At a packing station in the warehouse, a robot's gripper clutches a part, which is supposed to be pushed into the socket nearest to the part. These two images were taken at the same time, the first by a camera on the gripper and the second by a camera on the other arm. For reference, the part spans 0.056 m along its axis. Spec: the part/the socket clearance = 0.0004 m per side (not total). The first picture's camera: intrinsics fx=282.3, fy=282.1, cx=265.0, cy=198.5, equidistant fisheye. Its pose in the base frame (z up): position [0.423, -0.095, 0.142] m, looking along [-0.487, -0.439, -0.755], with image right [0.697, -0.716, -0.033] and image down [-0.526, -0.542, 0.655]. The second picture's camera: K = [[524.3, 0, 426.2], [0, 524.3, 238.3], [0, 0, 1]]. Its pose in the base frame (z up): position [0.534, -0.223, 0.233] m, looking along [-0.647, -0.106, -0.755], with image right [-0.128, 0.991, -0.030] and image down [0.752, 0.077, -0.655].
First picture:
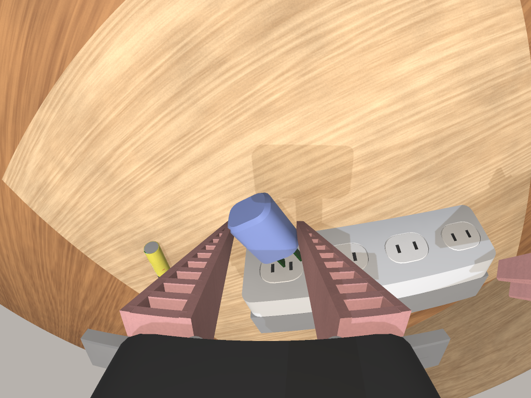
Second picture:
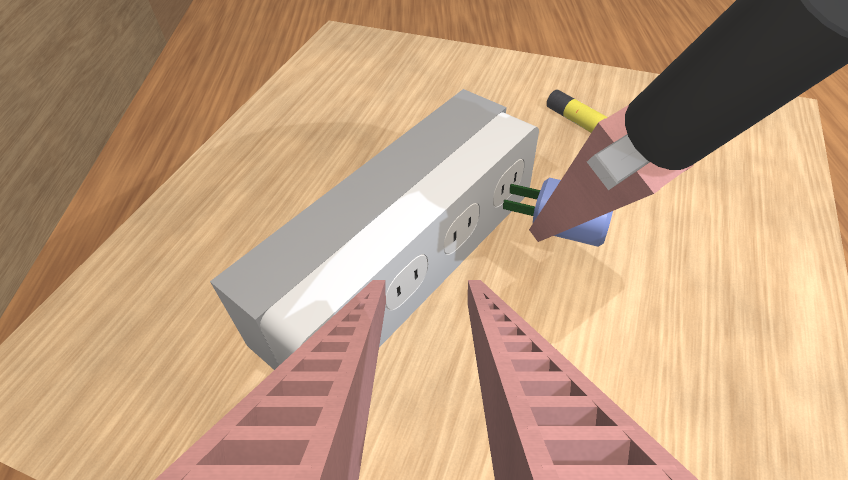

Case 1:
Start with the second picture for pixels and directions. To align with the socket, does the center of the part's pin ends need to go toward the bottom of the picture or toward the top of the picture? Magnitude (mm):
Up, 6.9 mm

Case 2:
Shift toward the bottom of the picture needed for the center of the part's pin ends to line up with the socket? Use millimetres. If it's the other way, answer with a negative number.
-6.9

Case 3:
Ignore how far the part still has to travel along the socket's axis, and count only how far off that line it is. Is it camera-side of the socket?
Yes.

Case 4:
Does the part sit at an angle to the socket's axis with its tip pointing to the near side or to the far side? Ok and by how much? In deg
Near side, 11°

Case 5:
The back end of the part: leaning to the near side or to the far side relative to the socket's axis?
Far side

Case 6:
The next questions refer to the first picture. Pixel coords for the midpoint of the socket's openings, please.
(281, 267)

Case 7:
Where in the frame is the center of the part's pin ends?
(292, 260)

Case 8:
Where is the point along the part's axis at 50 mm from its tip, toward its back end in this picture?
(251, 216)

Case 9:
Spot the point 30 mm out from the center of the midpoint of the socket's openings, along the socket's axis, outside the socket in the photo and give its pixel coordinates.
(272, 239)

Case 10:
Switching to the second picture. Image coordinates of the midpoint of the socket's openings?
(509, 183)

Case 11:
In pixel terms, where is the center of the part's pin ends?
(506, 196)

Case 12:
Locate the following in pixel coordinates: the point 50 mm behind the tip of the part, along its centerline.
(598, 217)

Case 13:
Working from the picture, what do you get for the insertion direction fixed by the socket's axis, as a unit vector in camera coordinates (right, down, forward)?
[-0.77, -0.46, 0.43]

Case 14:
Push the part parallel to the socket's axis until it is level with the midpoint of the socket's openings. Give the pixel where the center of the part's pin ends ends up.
(500, 193)

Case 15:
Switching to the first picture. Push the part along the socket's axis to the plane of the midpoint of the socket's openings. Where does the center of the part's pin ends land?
(293, 264)
